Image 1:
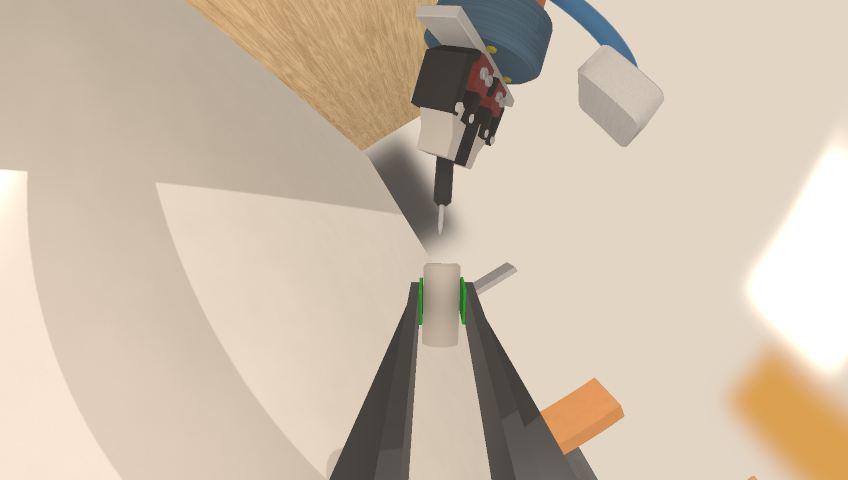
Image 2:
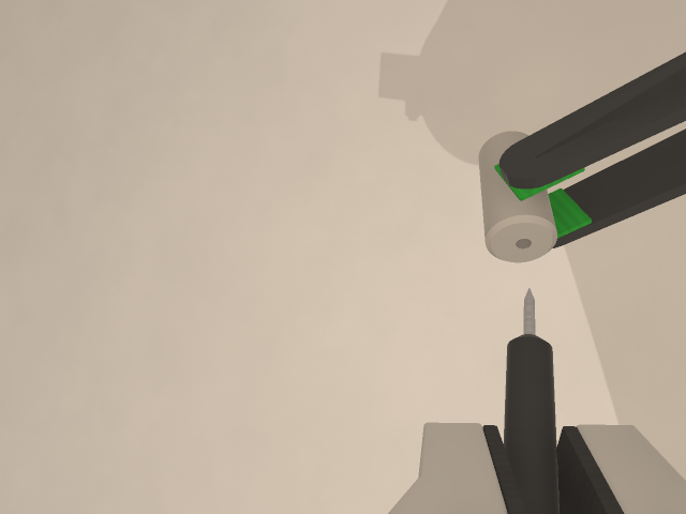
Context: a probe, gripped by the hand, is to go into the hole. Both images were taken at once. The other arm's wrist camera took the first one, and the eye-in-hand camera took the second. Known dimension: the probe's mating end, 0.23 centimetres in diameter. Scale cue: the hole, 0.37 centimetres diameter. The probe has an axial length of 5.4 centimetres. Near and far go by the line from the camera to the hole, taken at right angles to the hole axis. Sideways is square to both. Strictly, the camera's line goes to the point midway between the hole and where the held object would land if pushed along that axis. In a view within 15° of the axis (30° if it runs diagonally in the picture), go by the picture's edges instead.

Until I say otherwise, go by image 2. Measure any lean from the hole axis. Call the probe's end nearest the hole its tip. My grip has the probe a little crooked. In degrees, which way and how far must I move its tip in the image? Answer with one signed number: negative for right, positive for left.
6°
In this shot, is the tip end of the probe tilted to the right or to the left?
It's tilted to the right.
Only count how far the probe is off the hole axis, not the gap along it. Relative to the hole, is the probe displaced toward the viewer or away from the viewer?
Away from the viewer
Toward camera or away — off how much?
1.3 mm away from the camera.
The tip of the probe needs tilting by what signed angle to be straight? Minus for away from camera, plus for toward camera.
+3°
